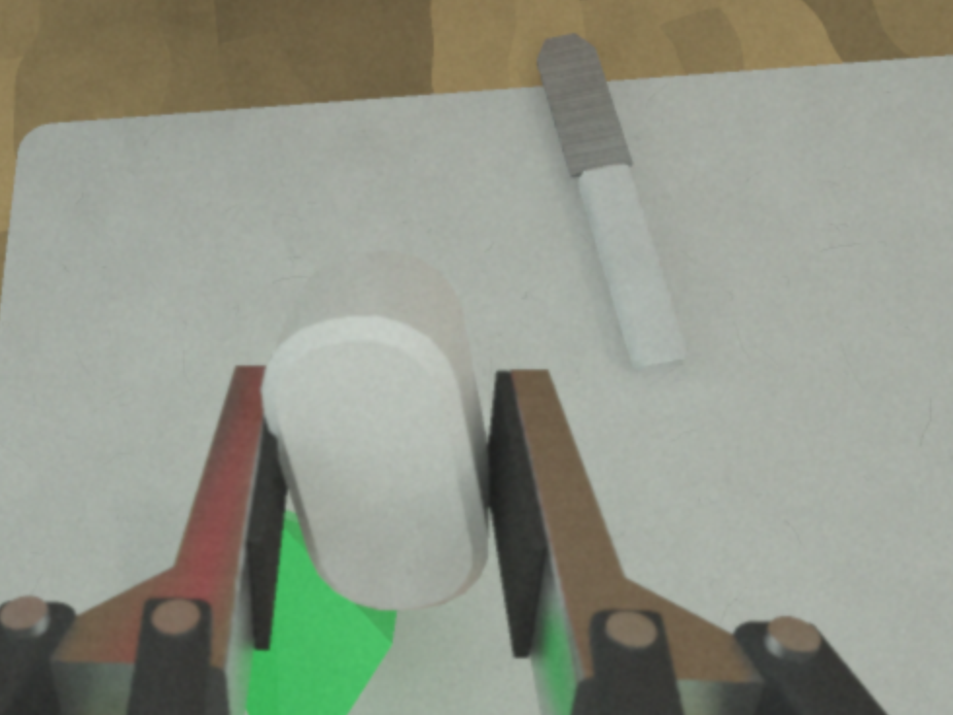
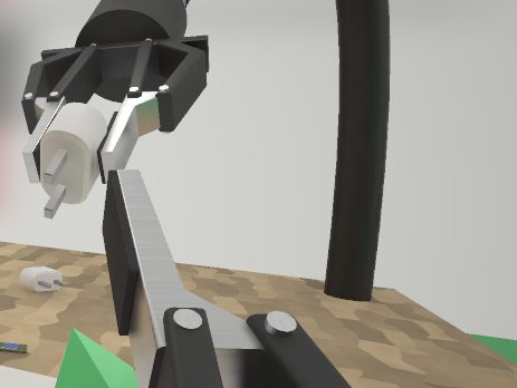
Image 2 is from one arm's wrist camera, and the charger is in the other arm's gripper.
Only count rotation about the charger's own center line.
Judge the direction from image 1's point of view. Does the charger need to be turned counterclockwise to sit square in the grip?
no

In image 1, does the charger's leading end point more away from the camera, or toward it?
away

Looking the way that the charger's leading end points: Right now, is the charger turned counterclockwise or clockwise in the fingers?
counterclockwise

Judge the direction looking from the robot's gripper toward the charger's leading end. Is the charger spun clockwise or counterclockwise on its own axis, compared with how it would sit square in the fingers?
counterclockwise

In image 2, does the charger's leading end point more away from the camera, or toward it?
toward
